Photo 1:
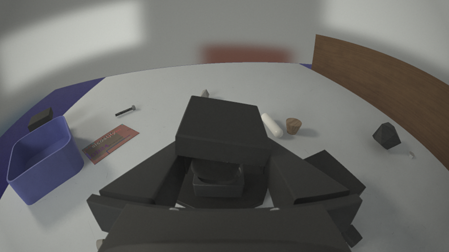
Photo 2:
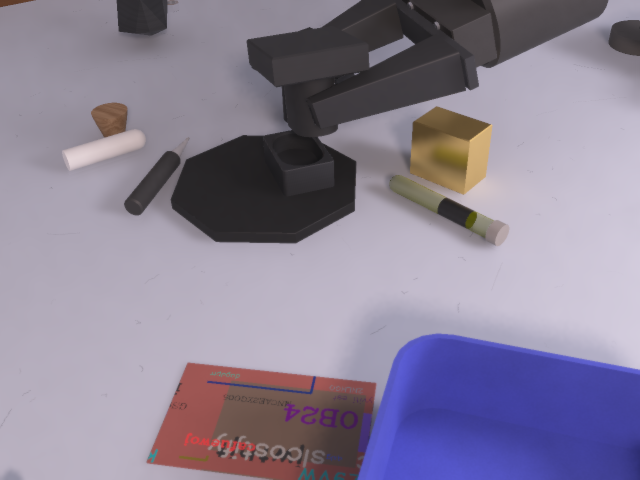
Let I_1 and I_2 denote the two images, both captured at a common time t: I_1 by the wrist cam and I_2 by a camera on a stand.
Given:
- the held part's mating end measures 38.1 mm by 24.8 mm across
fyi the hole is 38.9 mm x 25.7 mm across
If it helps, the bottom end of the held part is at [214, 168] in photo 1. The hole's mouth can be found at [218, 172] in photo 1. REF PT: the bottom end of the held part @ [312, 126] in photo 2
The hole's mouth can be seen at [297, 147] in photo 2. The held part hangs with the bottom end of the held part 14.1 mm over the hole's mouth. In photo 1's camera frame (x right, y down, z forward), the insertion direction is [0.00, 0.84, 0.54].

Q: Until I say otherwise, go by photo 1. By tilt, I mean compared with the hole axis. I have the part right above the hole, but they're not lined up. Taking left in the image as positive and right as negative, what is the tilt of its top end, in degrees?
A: -10°
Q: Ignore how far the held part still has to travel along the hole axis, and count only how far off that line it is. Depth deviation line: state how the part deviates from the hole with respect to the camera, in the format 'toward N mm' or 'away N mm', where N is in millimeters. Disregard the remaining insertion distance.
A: toward 8.7 mm
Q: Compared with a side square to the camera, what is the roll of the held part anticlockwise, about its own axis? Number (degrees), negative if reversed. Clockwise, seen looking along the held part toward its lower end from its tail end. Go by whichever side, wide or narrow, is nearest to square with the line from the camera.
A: 6
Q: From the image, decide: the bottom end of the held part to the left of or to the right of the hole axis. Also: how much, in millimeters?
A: 3.7 mm left
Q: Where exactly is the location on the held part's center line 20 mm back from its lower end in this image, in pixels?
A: [218, 150]
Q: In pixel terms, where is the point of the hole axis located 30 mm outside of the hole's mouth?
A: [218, 146]
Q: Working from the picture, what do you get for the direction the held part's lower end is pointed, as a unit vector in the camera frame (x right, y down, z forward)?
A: [-0.18, 0.83, 0.54]
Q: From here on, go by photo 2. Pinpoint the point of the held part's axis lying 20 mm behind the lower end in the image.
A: [309, 92]
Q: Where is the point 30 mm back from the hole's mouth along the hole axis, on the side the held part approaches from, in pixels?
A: [295, 101]
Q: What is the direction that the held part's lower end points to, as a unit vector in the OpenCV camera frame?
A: [0.08, 0.88, 0.46]
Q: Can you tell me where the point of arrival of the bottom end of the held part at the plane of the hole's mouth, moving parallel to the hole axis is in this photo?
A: [313, 147]
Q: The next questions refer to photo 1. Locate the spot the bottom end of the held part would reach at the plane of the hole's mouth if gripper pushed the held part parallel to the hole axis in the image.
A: [215, 179]
